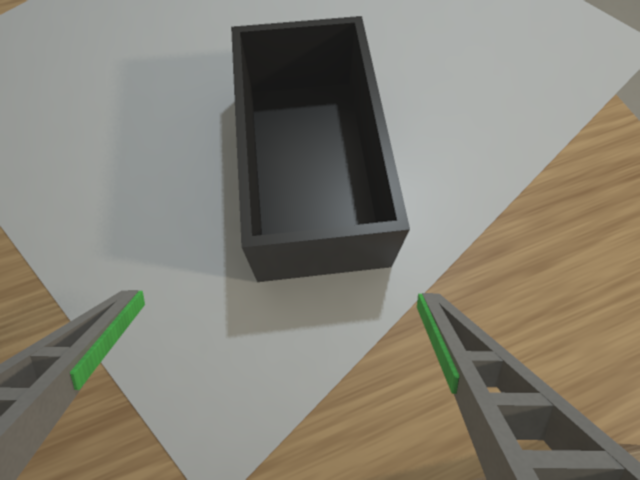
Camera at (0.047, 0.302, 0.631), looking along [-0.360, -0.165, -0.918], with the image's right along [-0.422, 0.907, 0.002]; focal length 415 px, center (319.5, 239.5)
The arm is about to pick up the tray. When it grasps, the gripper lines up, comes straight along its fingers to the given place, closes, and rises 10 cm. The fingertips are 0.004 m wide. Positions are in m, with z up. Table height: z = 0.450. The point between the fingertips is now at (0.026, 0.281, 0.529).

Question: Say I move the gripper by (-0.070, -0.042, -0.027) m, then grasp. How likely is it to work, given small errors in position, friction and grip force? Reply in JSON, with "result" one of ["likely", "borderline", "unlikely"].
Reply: {"result": "unlikely"}

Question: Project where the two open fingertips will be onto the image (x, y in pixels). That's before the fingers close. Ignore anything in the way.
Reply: (182, 113) and (359, 114)

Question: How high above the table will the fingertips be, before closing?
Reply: 0.052 m
